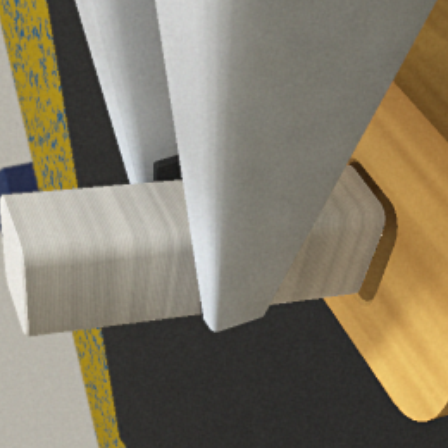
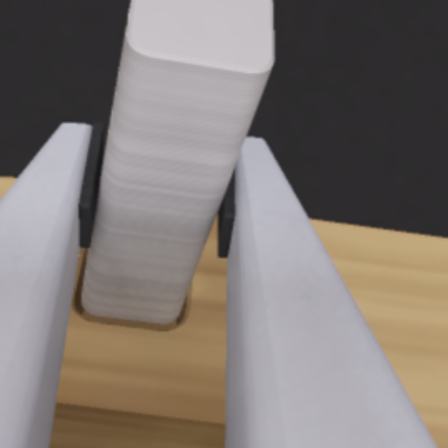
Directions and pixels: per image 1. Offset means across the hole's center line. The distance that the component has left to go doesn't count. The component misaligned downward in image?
No
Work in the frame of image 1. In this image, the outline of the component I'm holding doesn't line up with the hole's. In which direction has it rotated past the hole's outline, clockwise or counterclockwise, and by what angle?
Counterclockwise, 3°.
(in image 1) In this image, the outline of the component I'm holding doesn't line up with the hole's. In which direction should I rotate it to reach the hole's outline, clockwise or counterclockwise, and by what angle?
Clockwise, 3°.
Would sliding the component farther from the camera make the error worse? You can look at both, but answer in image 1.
No
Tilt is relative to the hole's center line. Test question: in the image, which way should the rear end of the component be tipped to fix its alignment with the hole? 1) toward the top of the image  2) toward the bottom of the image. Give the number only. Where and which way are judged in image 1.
2
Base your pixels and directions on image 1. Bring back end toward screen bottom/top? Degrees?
Toward screen bottom, 6°
